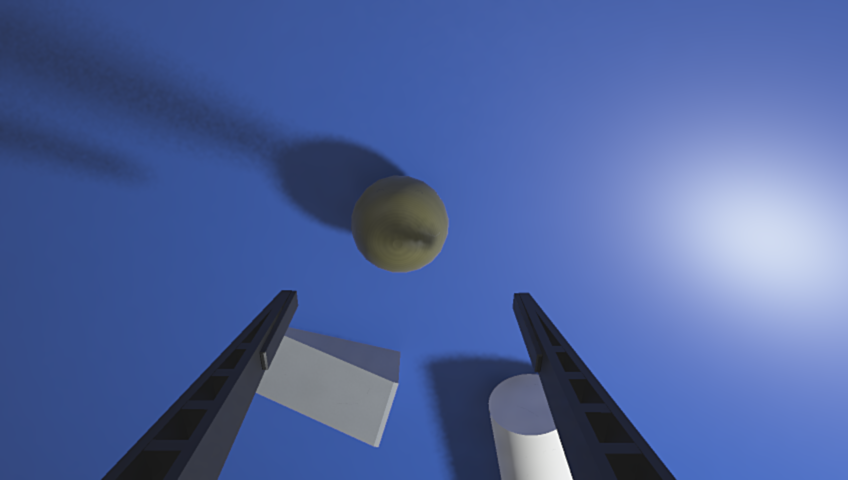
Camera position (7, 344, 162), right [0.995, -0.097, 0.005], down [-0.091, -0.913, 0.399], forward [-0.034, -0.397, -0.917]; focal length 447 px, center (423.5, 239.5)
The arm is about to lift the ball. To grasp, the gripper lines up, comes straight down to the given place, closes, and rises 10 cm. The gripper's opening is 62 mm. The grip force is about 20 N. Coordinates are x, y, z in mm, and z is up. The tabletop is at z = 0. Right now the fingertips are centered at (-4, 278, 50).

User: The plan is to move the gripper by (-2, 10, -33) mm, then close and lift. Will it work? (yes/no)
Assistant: yes

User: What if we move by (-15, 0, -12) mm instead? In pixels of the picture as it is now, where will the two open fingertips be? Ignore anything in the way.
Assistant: (260, 282) and (458, 284)

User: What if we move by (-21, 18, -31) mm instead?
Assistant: (249, 209) and (433, 212)

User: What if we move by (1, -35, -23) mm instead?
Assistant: (336, 346) and (505, 348)

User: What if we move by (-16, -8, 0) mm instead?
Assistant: (250, 326) and (459, 328)

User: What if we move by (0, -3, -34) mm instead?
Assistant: (323, 257) and (495, 259)

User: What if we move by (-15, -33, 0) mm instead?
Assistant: (274, 392) and (469, 393)

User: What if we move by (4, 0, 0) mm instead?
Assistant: (312, 296) and (527, 298)
